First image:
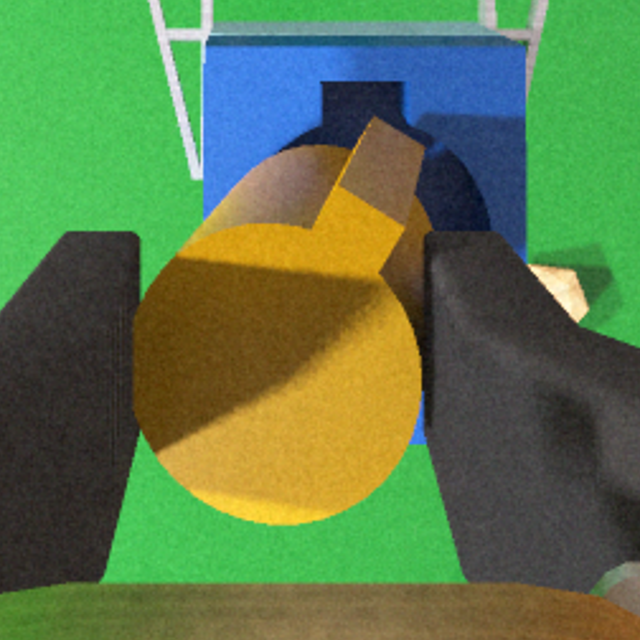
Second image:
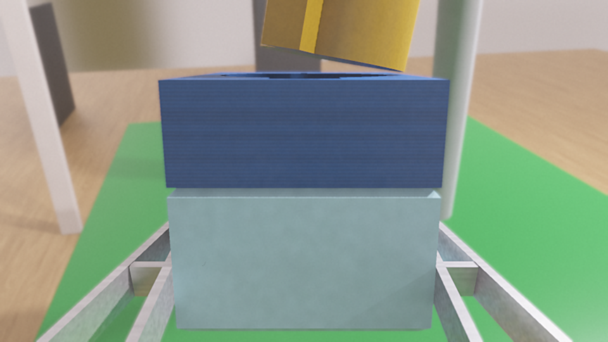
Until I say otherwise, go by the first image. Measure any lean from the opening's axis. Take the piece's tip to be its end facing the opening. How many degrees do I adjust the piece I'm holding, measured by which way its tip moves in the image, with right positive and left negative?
-10°
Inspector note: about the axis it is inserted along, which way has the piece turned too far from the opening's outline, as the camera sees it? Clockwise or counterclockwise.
clockwise
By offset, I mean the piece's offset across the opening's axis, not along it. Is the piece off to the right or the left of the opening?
It's off to the left.
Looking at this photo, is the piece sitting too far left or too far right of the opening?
It's sitting too far left.
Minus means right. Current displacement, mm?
6.0 mm
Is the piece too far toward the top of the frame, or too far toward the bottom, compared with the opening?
Too far toward the bottom
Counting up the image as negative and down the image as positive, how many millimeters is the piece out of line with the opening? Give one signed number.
+1.1 mm
